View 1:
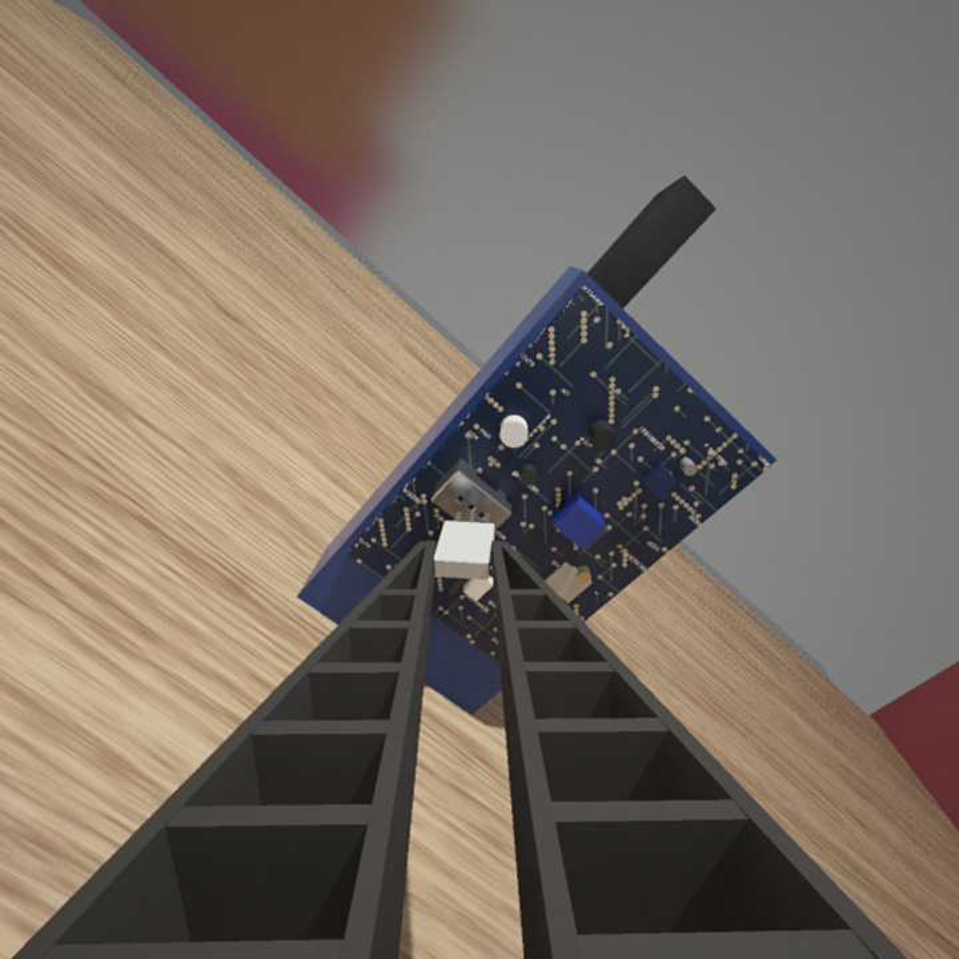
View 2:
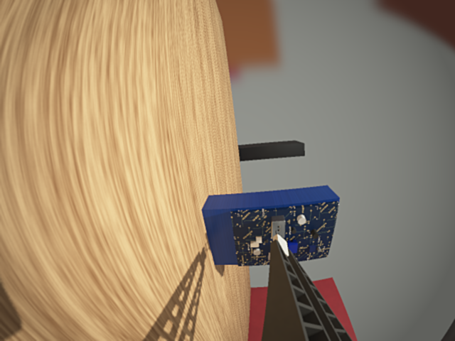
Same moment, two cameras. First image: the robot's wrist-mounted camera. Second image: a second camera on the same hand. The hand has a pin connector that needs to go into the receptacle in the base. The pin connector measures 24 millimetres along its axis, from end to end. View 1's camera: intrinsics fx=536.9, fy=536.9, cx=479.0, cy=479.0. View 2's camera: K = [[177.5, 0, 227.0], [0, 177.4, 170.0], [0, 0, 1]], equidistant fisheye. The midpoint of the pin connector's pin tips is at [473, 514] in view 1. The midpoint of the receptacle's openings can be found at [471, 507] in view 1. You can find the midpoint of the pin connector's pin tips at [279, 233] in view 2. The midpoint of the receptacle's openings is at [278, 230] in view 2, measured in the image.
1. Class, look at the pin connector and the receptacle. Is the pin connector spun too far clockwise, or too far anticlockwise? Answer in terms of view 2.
anticlockwise
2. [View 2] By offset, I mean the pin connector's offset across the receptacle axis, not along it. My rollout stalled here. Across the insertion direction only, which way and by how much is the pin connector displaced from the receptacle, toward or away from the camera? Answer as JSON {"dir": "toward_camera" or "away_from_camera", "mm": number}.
{"dir": "away_from_camera", "mm": 0.8}
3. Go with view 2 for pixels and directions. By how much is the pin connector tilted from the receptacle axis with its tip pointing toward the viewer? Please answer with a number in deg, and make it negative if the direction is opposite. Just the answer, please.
-1
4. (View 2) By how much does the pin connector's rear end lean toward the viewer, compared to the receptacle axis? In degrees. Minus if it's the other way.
1
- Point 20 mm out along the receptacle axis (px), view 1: [465, 548]
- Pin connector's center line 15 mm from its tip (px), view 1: [466, 546]
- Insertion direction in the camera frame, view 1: [0.05, -0.40, 0.92]
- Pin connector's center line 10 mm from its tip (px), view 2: [280, 241]
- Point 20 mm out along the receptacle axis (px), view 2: [281, 246]
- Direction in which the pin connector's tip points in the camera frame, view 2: [0.17, -0.29, 0.94]
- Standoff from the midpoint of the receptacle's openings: 3.0 mm
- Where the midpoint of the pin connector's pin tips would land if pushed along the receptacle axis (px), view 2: [278, 231]
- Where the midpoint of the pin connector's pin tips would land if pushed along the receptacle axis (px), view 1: [473, 509]
